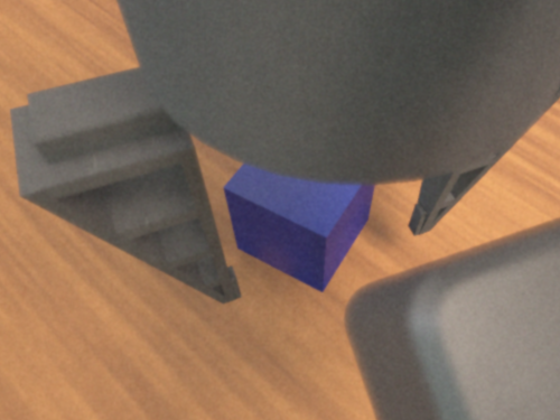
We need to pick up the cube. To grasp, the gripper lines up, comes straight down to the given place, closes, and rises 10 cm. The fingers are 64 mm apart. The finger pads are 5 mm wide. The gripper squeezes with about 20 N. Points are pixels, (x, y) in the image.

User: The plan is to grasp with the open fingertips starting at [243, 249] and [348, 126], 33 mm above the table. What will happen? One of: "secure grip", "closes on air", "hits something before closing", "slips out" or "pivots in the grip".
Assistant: secure grip
